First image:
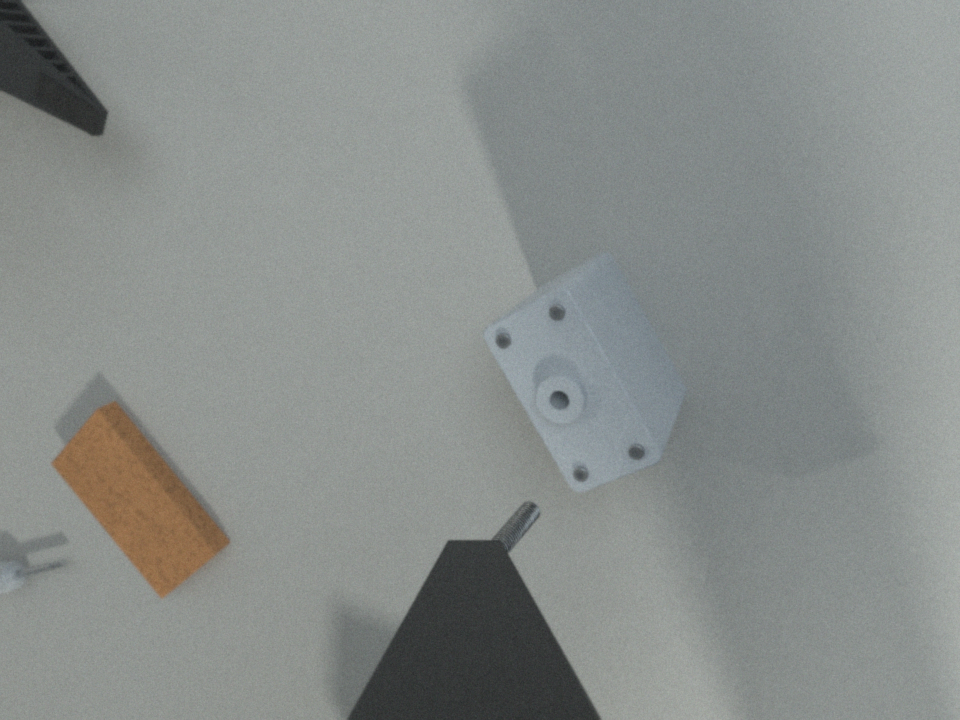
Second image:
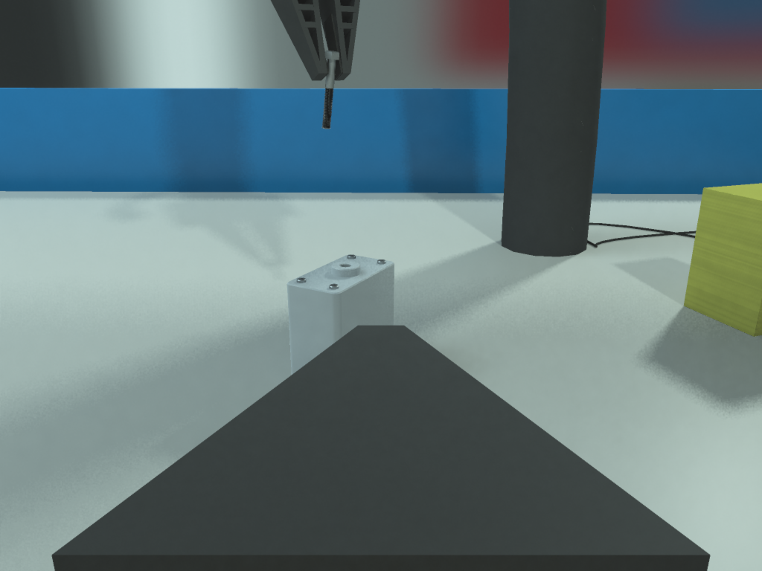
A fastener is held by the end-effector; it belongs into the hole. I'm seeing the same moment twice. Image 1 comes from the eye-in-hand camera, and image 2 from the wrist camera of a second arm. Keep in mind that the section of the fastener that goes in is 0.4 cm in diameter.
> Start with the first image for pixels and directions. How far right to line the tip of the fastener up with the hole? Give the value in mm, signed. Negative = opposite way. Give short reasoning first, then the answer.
Tip at (531, 509), hole at (558, 400)
Gap along the axis ≈ 61.7 mm
Pushed straight in, it lands at (604, 396)
Its miss has a component of 45.6 px right
Scale that way ≈ 3.75 px/mm
Offset = 45.6 / 3.75 = 12.2 mm
=> -12.2

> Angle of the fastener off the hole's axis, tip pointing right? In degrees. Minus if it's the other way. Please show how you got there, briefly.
Tip at (531, 509)
10 mm back along its center line: (507, 537)
If it were straight, that would be at (514, 536)
The difference has a component of 7.0 px left
At about 5.41 px/mm, that's 7.0 / 5.41 = 1.3 mm
Its tail end leans asin(1.3 / 10) = 7° that way, so its tip points right
=> 7

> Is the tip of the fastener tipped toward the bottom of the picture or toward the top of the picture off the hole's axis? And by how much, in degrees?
4 degrees up

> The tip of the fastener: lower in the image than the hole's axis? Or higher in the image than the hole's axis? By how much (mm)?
3.0 mm higher
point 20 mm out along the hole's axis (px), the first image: (536, 429)
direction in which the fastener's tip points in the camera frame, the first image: [0.49, -0.35, 0.80]
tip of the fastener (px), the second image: (326, 128)
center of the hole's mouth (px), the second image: (345, 265)
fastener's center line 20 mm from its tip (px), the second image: (329, 82)
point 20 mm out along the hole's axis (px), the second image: (345, 223)
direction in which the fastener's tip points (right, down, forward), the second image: [-0.12, 0.91, 0.40]
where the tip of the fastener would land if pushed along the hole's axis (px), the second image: (329, 259)

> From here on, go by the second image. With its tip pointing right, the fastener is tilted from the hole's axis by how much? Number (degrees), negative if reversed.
-6

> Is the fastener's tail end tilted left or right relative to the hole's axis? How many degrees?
6 degrees right

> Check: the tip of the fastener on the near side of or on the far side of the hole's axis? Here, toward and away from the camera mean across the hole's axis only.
far side

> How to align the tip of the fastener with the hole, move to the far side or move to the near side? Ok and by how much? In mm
9.9 mm to the near side

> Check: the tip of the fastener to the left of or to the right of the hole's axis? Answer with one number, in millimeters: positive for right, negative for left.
-7.7

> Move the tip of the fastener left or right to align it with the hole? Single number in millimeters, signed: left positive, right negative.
-7.7
